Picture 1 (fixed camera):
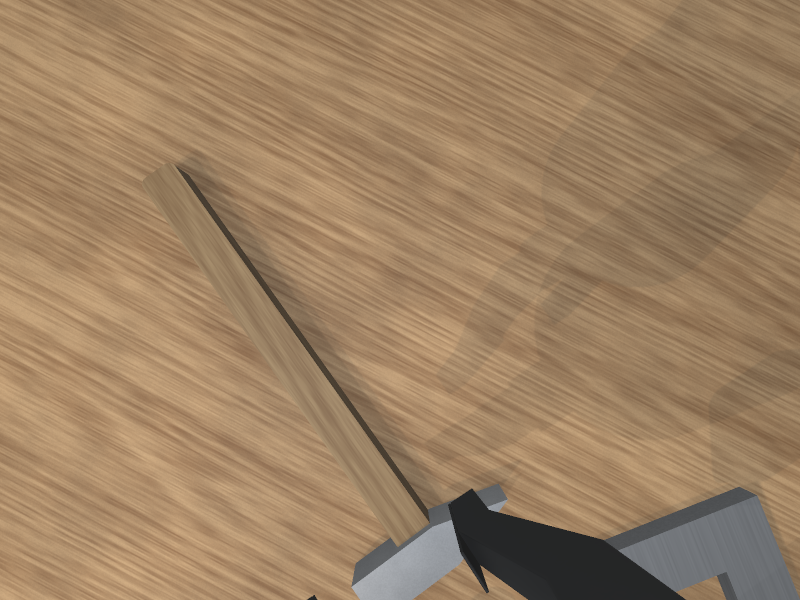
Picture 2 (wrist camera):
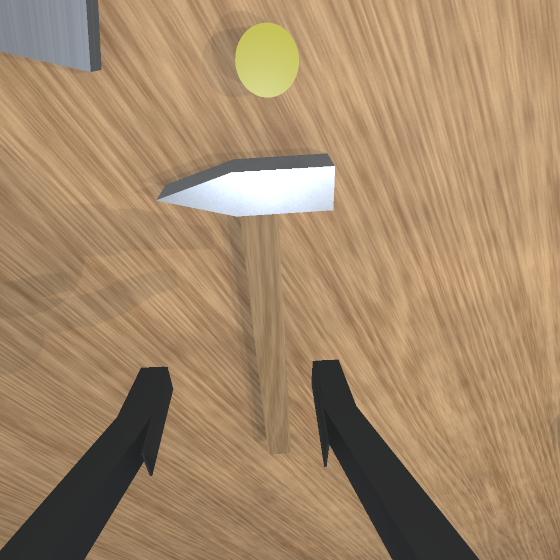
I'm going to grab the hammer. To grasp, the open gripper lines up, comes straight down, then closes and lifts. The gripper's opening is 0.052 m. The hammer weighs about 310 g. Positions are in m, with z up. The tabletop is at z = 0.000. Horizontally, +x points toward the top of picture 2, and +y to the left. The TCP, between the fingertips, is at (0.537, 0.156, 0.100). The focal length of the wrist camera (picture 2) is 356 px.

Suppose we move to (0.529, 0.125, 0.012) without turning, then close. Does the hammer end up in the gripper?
No

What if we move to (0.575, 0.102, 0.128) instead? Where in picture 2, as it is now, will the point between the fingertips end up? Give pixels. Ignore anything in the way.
(442, 347)

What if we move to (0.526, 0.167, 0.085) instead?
(217, 363)

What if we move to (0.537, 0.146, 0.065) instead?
(267, 312)

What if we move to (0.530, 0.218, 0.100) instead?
(73, 393)

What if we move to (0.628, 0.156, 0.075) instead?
(226, 88)

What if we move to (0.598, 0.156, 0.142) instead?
(211, 326)

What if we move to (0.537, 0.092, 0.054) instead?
(377, 294)

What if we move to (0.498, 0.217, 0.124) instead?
(79, 503)
